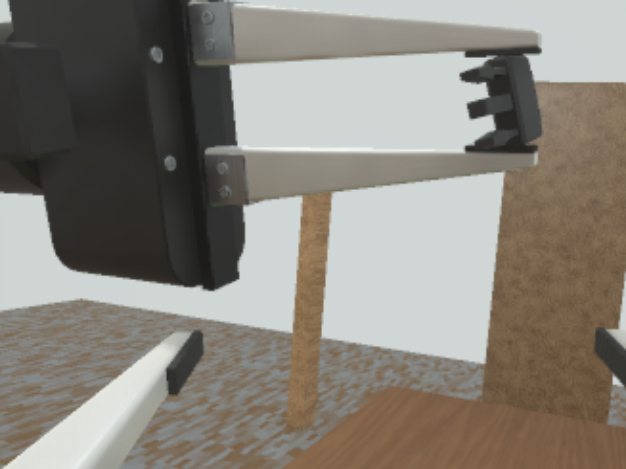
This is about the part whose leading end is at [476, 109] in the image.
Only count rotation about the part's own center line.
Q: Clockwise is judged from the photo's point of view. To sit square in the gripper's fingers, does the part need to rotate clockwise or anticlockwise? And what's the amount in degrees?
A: clockwise, 13°
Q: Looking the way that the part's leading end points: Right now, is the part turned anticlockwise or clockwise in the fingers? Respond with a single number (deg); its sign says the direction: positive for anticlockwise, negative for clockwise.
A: -13
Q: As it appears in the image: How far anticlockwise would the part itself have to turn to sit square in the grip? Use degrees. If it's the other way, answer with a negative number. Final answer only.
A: -13
